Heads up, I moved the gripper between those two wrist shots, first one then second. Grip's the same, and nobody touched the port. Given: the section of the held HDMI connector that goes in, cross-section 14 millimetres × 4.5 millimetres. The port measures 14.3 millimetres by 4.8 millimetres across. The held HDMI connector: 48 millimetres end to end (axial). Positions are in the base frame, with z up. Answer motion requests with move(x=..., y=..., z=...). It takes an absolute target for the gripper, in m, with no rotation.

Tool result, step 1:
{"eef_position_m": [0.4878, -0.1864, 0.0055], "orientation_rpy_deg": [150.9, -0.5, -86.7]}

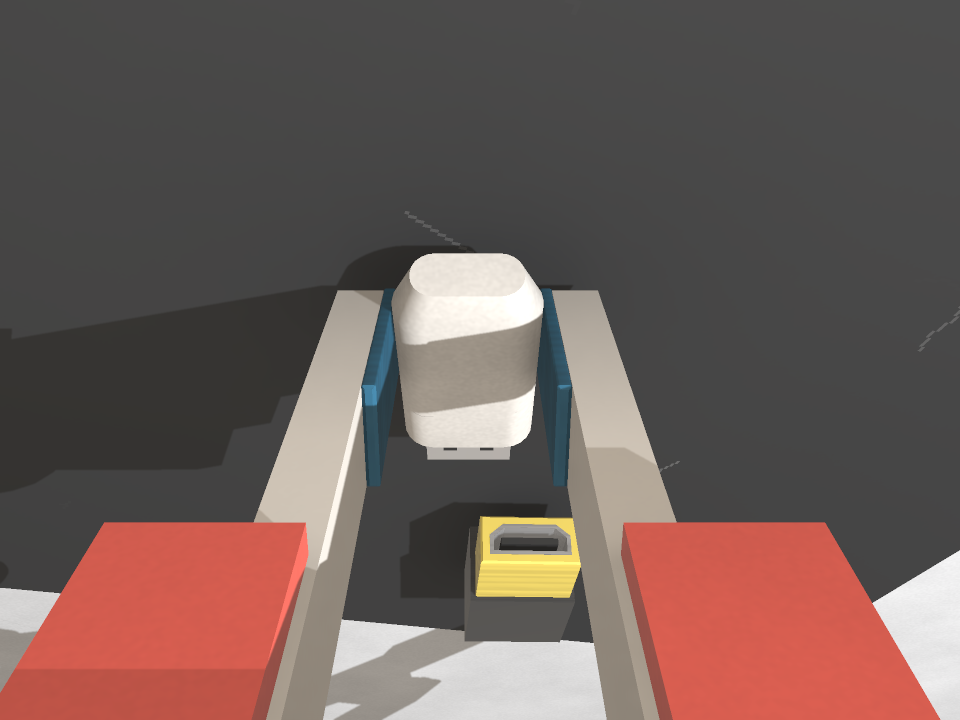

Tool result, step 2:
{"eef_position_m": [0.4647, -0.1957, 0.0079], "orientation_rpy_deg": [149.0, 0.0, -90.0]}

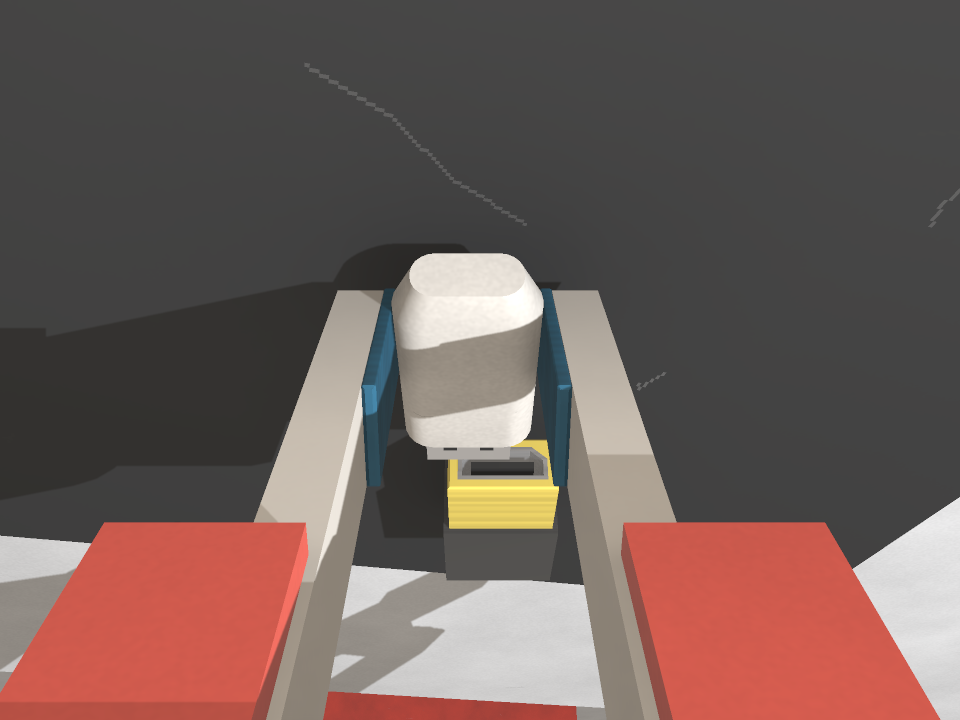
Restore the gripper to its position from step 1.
move(x=0.4878, y=-0.1864, z=0.0055)
